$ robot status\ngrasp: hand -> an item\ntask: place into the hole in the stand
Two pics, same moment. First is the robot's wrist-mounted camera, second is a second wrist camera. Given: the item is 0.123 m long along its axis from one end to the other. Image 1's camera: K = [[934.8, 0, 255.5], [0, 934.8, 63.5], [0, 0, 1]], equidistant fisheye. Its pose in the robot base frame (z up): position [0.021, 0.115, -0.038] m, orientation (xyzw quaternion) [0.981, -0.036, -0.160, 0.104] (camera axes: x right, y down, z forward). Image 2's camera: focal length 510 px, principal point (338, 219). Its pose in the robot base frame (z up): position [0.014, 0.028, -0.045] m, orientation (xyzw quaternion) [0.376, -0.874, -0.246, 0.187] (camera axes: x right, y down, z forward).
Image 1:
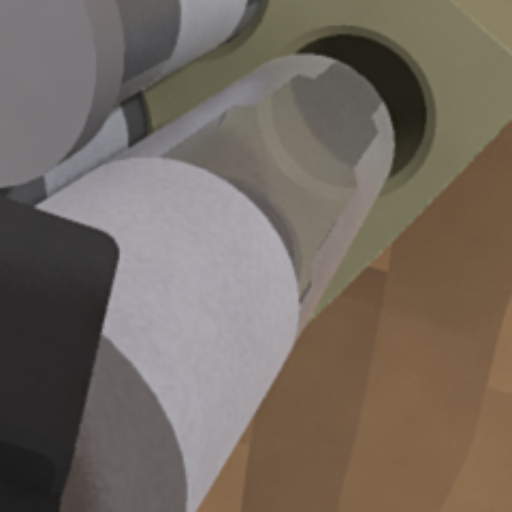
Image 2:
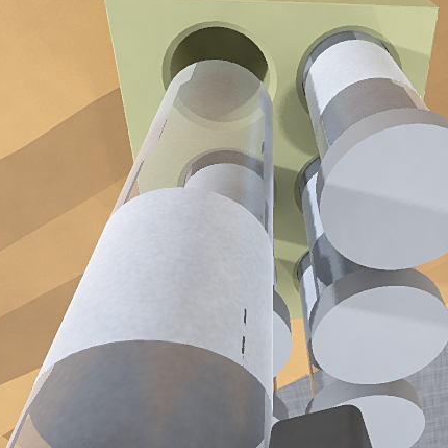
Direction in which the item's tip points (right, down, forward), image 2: [-0.10, -0.58, 0.81]
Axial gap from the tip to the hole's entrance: 18 mm
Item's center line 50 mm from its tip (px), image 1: (200, 252)
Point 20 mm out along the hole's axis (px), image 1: (317, 149)
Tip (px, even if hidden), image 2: (220, 111)
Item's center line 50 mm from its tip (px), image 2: (197, 220)
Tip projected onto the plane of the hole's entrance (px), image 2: (223, 86)

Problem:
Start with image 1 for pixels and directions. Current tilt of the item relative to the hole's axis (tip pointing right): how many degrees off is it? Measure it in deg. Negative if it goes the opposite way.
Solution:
-1
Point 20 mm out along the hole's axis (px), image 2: (217, 106)
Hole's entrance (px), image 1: (345, 115)

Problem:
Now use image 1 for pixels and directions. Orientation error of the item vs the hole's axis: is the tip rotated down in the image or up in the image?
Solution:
Down

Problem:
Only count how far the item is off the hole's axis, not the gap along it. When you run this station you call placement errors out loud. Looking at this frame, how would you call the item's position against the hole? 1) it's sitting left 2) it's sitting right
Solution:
1

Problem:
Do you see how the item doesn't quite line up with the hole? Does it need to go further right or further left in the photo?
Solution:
It needs to go further right.
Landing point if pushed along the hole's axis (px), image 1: (334, 110)
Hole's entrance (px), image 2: (220, 79)
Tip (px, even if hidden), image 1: (308, 139)

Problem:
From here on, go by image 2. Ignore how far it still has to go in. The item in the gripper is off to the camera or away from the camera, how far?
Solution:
Away from the camera, 2 mm.

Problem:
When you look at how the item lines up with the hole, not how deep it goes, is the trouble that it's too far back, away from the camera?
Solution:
Yes
